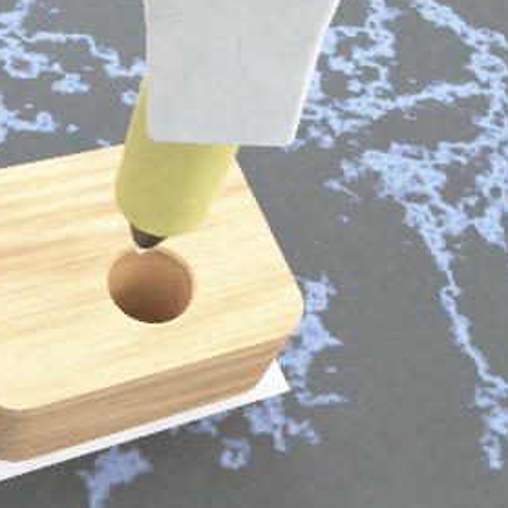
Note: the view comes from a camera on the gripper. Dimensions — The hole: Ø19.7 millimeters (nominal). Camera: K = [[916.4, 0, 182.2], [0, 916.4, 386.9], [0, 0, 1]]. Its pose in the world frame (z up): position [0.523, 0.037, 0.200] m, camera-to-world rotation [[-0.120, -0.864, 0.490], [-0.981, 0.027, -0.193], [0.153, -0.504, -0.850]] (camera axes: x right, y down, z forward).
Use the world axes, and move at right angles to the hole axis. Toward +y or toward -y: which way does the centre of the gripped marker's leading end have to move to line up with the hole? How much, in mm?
3 mm -y
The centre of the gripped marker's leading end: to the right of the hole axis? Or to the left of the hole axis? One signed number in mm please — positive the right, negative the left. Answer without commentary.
-4
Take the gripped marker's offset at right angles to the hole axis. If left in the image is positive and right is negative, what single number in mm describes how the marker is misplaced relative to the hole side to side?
+4 mm
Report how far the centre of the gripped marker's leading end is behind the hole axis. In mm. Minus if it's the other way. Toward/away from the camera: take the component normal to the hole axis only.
+3
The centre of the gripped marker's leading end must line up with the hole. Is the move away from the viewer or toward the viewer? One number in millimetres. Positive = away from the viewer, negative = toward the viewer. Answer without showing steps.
-3
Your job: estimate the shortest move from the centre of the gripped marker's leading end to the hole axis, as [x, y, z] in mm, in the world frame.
[-4.1, -3.2, -0.6]
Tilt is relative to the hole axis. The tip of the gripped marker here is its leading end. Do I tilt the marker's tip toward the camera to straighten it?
Yes.
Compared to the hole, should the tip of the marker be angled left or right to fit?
Right.
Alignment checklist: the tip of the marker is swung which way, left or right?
left
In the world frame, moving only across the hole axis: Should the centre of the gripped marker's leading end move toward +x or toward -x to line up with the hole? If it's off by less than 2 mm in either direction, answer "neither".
-x
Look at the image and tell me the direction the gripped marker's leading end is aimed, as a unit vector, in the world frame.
[0.22, 0.04, -0.98]
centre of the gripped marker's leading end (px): (140, 250)
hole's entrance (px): (151, 283)
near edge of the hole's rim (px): (140, 319)
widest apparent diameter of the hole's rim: 87 px
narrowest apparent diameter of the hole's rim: 73 px
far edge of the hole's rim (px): (161, 249)
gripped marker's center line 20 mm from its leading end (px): (157, 205)
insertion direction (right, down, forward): [-0.20, 0.41, 0.89]
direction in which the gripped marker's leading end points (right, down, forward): [-0.21, 0.30, 0.93]
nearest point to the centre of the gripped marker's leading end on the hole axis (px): (156, 266)
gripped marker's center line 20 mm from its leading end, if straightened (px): (156, 196)
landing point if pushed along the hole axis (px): (135, 267)
